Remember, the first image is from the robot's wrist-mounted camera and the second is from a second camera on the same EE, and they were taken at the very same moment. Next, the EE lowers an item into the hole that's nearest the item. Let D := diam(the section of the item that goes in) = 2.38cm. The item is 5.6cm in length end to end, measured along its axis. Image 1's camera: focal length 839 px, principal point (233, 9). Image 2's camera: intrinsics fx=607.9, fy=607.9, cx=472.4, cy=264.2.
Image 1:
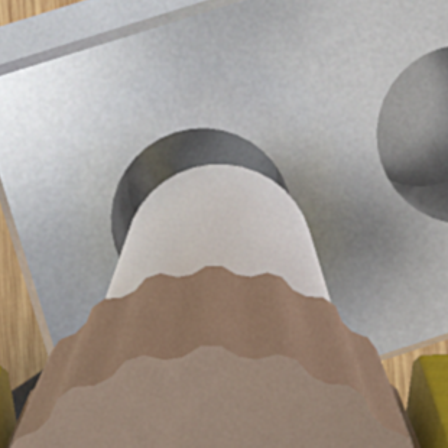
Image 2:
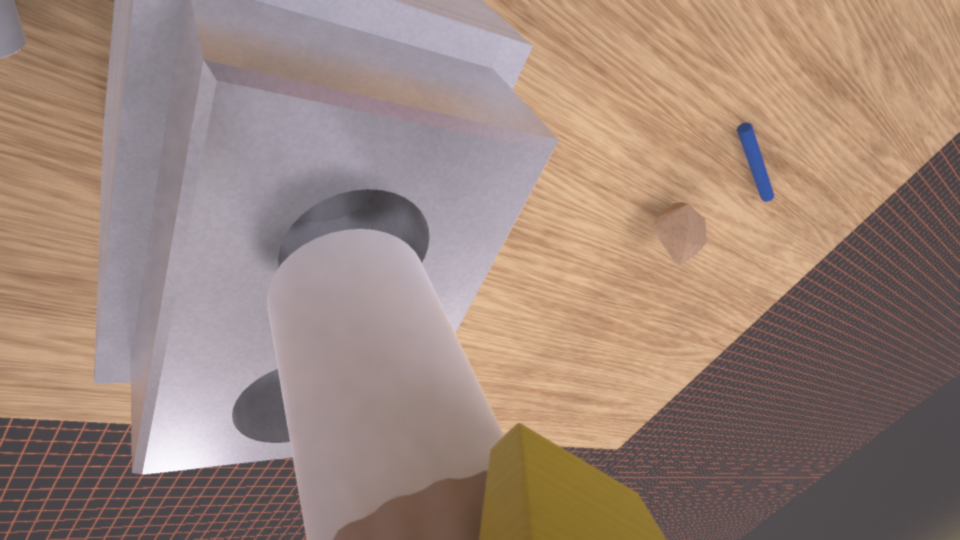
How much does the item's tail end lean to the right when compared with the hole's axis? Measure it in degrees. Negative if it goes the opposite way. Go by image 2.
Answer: -1
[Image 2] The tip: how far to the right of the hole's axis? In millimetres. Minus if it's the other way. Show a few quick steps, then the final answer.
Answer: Tip at (347, 289), hole at (357, 253)
Gap along the axis ≈ 7.5 mm
Pushed straight in, it lands at (336, 257)
Its miss has a component of 21.4 px to the left
Scale that way ≈ 6.28 px/mm
Offset = 21.4 / 6.28 = 3.4 mm
=> -3.4
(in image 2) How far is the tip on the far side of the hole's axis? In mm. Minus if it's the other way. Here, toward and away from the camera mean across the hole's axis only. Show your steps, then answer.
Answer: Image 2: tip at (347, 289), hole at (357, 253)
Image 1: tip at (219, 253), hole at (202, 218)
Let g be the gap along the axis, d the offset away from image 2's camera, and s the offset to the right in image 2
s ≈ -3.4 mm
In image 2 it looks 4.6 mm out along the axis: 0.68 g + 0.73 d + 0.02 s = 4.6
In image 1 it looks 4.3 mm out along the axis: 0.24 g - 0.75 d - 0.62 s = 4.3
Solving: g = 7.4 mm, d = -0.5 mm
=> -0.5
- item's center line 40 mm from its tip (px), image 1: (215, 430)
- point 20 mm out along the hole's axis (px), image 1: (201, 262)
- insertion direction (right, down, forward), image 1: [-0.03, 0.00, 1.00]
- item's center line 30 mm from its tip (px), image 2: (400, 451)
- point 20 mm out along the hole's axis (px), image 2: (393, 342)
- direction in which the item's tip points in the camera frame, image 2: [-0.35, -0.61, 0.71]
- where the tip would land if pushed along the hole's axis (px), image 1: (218, 238)
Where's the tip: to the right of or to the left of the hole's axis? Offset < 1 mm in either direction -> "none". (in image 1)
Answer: right
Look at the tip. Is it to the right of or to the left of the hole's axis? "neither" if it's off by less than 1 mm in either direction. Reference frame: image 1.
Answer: right
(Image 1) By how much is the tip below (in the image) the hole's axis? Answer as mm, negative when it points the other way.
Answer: +2.7
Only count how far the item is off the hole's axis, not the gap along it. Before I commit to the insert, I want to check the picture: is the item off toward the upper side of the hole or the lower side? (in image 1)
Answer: It's off toward the lower side in the picture.
